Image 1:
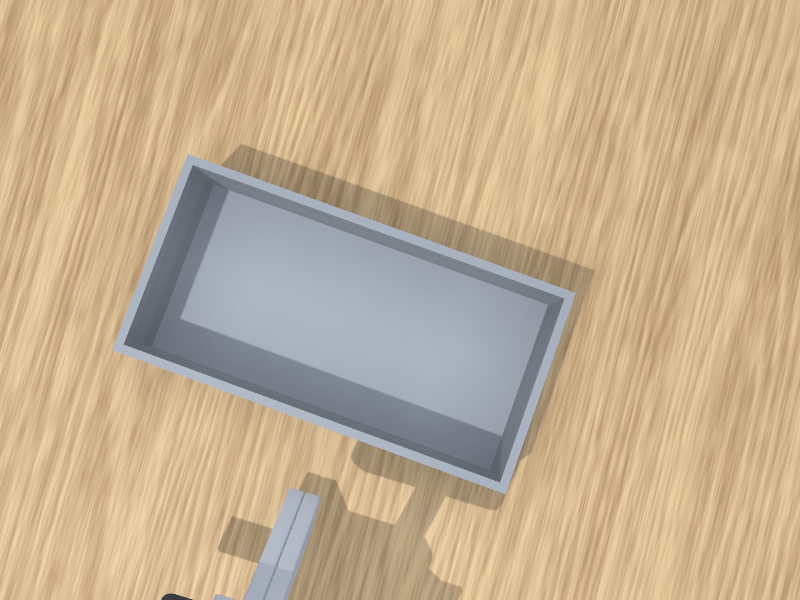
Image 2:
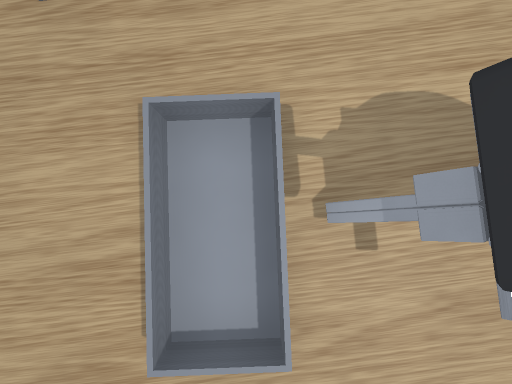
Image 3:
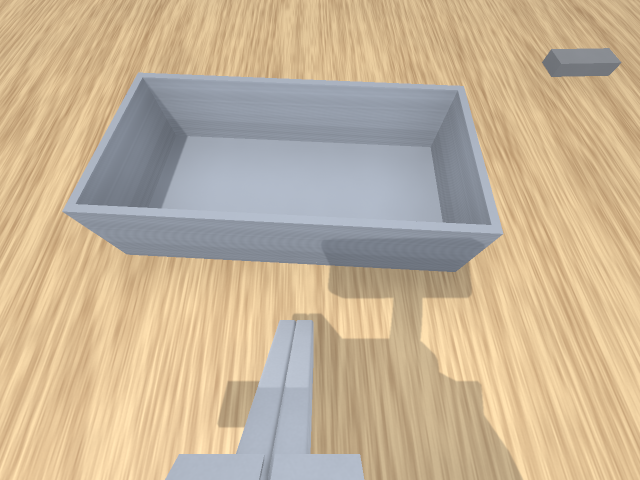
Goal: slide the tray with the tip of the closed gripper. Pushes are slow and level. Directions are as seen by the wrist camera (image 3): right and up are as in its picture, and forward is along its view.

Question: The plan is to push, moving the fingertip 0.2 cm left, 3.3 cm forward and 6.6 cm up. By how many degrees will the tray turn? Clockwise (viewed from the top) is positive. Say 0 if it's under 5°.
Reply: 0
